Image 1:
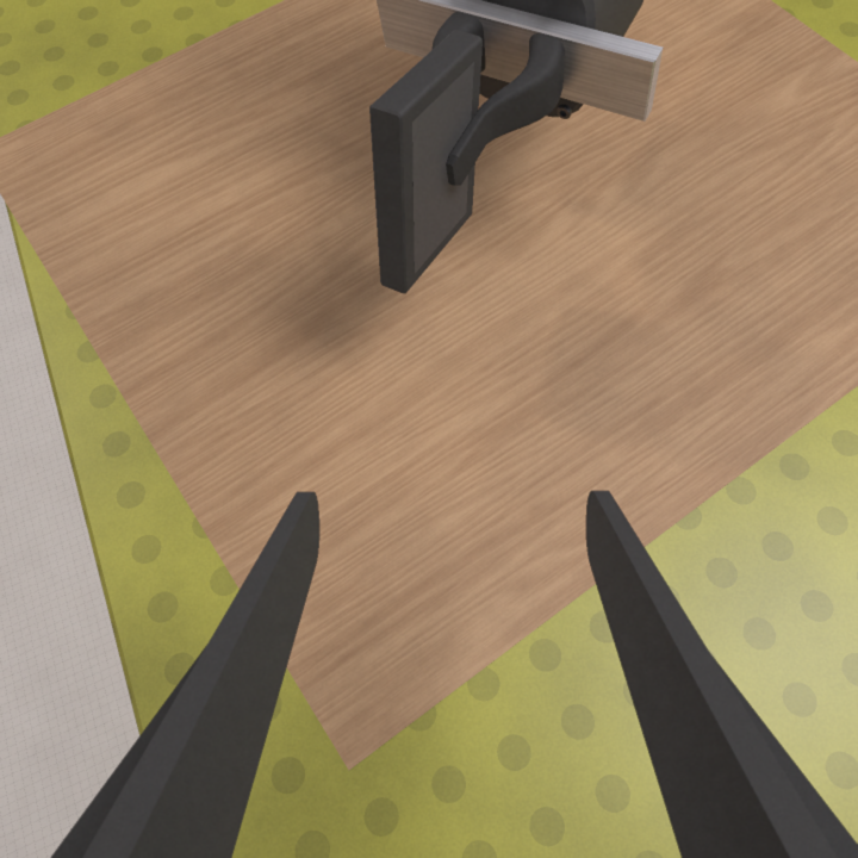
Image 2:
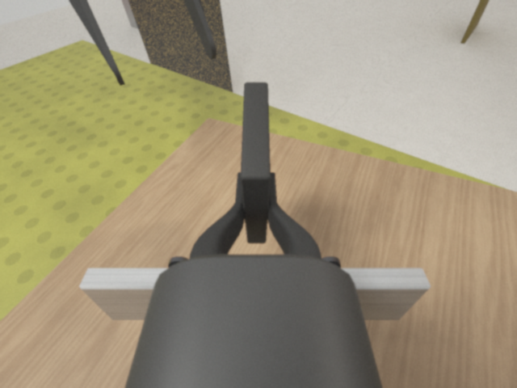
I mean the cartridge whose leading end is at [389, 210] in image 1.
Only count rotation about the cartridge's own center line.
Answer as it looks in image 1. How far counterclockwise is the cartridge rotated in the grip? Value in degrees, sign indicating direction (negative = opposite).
0
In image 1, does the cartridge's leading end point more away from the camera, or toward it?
toward
